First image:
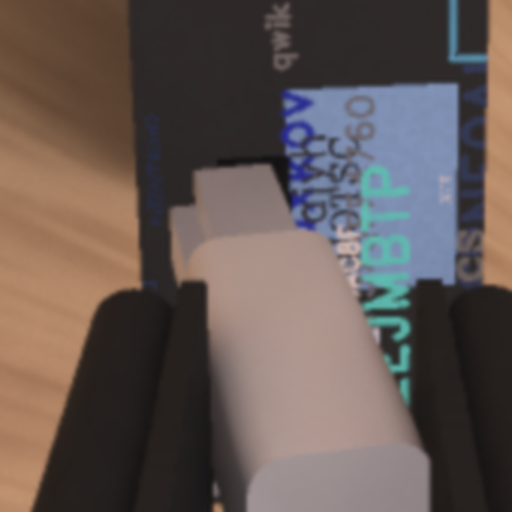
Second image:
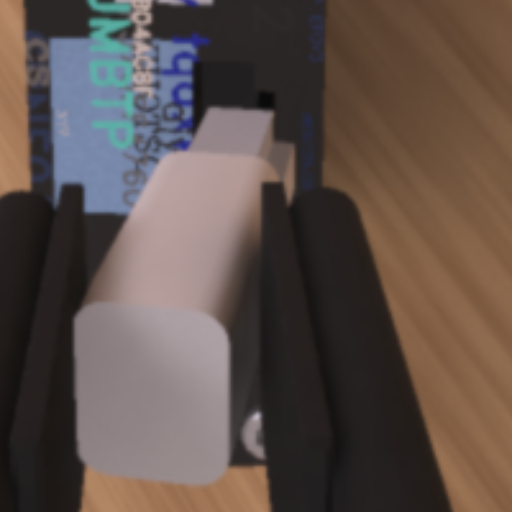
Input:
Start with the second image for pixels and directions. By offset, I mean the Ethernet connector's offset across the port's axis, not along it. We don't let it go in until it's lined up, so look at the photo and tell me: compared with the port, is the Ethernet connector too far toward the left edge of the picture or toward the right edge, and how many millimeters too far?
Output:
Toward the right edge, 3 mm
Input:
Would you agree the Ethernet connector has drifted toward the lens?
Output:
No
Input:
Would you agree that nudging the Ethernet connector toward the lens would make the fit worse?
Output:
No
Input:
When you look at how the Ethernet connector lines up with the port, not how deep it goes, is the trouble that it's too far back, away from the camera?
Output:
Yes
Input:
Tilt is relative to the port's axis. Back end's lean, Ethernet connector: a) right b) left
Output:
b
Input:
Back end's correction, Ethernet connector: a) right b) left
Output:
a
